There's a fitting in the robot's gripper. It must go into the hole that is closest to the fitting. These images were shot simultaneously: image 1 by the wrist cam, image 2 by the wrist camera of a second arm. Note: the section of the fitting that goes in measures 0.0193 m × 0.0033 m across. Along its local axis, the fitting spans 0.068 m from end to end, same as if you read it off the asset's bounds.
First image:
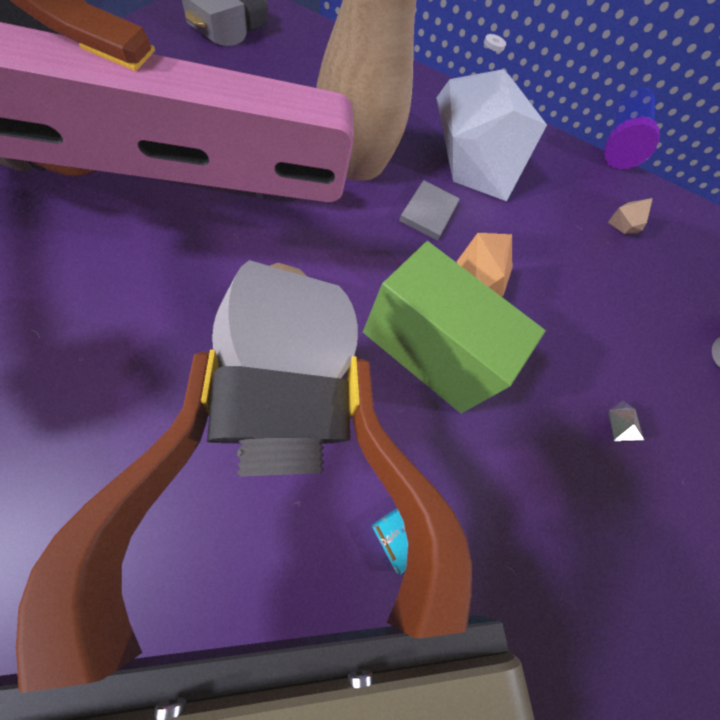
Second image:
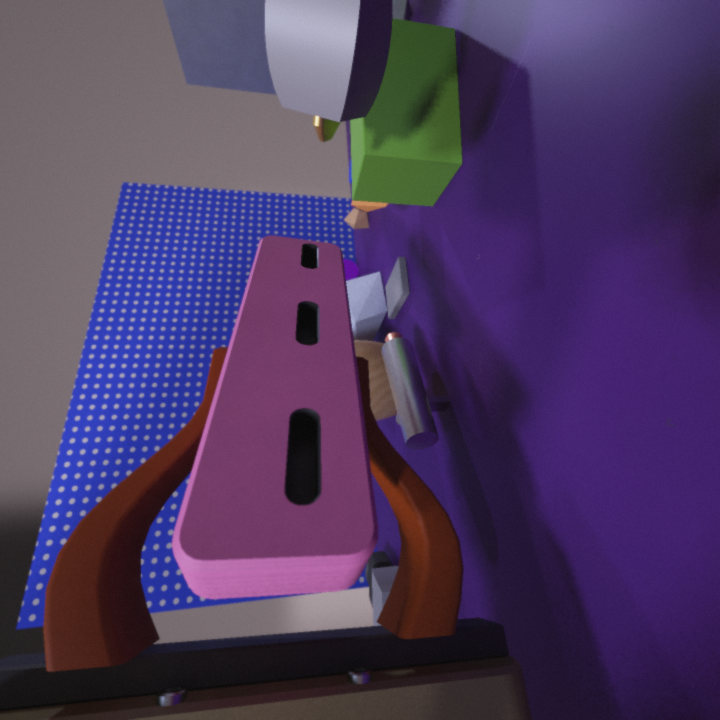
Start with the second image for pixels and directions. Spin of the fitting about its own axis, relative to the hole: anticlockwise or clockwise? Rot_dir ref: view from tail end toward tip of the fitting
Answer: Clockwise
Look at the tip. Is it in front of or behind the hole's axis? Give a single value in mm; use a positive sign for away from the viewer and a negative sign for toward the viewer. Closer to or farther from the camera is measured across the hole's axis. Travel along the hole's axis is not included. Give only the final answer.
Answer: -4.9
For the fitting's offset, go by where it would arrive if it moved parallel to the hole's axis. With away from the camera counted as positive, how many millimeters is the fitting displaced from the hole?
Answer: -4.9 mm
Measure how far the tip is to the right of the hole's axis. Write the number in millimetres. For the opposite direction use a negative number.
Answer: 1.7
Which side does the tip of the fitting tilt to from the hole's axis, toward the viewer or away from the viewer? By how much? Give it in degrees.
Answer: 0°
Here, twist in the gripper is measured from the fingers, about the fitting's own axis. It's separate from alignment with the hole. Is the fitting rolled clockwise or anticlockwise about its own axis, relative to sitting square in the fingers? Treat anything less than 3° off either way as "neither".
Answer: Clockwise
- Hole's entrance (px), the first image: (305,173)
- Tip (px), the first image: (288,267)
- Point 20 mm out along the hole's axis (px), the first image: (304,215)
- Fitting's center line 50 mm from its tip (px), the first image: (284,411)
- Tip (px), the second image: (325,140)
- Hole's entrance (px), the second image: (309,255)
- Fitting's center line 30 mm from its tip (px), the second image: (339,7)
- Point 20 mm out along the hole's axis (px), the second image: (314,204)
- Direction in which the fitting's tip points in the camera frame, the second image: [-0.19, 0.74, 0.64]
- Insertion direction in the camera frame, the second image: [-0.18, 0.74, 0.65]
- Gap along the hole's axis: 41.5 mm
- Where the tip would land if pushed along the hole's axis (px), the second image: (313,261)
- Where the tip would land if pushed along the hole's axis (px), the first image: (292,174)
